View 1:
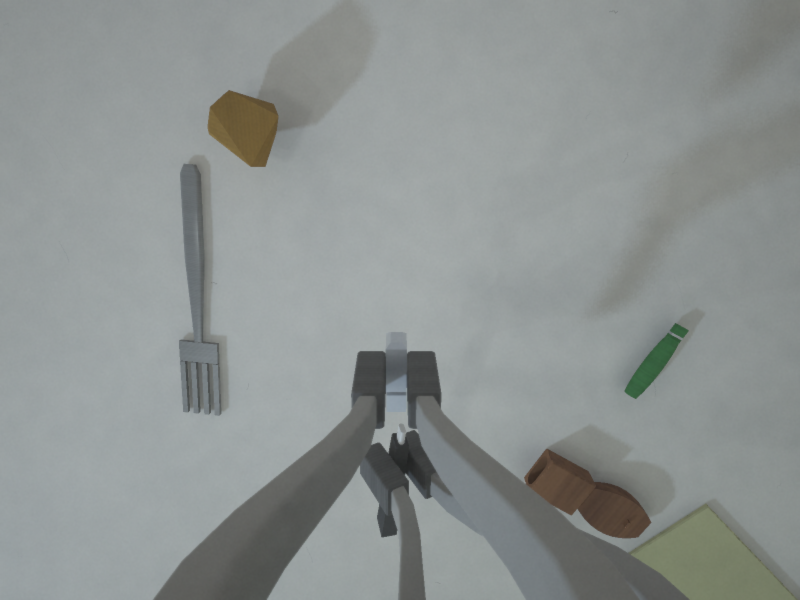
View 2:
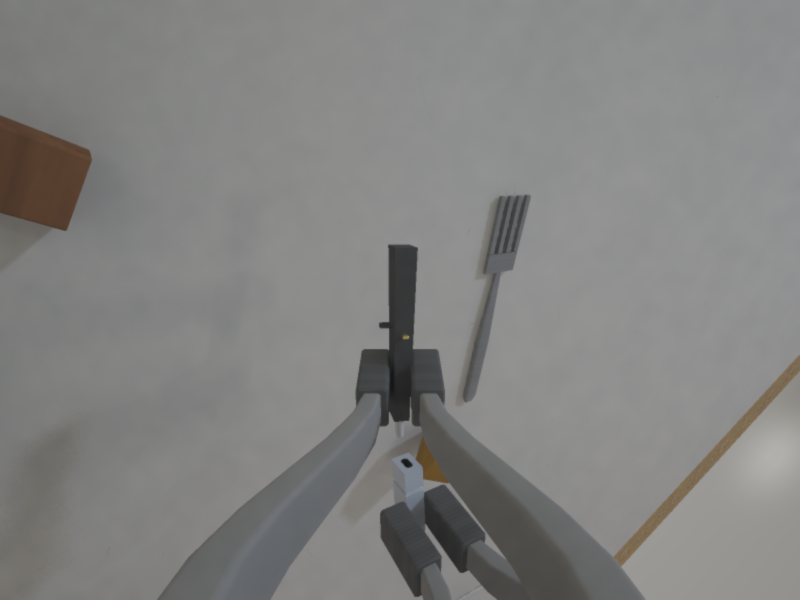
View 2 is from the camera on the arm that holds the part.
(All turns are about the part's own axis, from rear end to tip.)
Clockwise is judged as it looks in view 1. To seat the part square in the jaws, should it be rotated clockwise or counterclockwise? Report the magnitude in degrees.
counterclockwise, 14°
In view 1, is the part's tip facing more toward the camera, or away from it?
toward
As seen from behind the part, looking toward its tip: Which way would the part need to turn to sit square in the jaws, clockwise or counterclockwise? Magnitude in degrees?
clockwise, 14°
